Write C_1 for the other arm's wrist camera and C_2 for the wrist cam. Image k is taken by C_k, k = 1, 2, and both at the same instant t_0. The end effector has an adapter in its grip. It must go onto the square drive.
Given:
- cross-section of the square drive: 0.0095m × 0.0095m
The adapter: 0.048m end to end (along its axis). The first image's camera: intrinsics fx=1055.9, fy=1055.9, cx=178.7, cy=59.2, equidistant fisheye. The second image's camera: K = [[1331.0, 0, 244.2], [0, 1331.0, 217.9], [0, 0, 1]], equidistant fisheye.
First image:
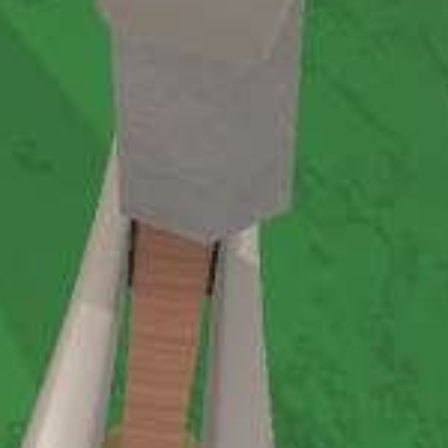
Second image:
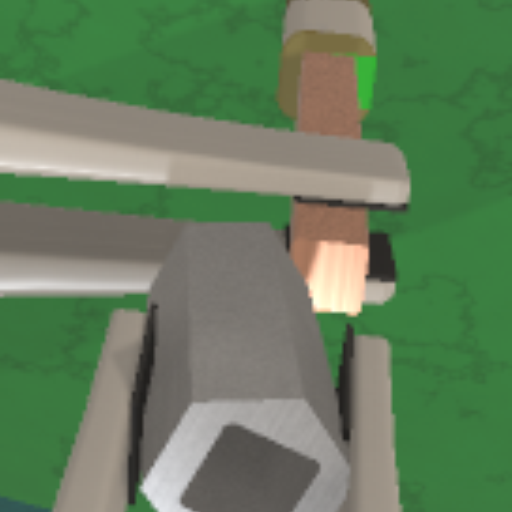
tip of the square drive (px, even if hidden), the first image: (189, 115)
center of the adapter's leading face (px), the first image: (203, 183)
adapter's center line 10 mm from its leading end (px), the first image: (203, 105)
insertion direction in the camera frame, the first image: [-0.08, 0.78, 0.62]
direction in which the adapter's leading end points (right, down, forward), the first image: [0.01, 0.84, 0.54]
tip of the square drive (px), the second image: (327, 276)
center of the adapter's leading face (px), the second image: (228, 287)
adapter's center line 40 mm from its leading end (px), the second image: (245, 443)
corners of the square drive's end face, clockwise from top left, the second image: (293, 238), (370, 246), (360, 314), (285, 306)
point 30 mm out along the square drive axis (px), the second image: (327, 405)
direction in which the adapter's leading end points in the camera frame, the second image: [-0.05, -0.33, 0.94]
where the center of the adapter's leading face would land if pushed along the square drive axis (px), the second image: (229, 282)
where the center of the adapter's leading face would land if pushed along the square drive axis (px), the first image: (201, 192)
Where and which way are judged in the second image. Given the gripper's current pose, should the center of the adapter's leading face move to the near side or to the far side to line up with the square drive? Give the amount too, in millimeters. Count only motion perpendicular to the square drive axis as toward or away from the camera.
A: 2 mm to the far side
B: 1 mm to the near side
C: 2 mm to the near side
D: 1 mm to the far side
C
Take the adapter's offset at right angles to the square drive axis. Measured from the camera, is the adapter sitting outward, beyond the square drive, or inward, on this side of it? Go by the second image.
Outward
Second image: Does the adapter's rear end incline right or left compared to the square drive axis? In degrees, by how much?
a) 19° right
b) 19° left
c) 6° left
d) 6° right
d
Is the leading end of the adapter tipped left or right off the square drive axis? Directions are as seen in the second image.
left
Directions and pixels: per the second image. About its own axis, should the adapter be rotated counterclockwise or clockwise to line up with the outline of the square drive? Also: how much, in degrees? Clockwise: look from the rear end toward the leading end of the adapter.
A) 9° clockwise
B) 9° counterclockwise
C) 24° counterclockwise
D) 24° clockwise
C
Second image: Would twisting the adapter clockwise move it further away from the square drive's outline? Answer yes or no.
Yes
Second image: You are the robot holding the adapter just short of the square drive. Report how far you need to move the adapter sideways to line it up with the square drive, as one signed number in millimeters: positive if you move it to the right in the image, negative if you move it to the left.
+12 mm
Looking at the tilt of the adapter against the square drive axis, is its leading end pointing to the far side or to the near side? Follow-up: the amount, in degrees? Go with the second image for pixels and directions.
far side, 5°
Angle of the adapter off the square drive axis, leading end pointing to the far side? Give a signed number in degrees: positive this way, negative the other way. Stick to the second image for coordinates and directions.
+5
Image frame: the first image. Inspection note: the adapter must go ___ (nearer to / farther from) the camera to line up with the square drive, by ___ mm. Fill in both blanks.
Farther from, 12 mm
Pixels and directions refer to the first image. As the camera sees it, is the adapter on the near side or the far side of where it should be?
the near side
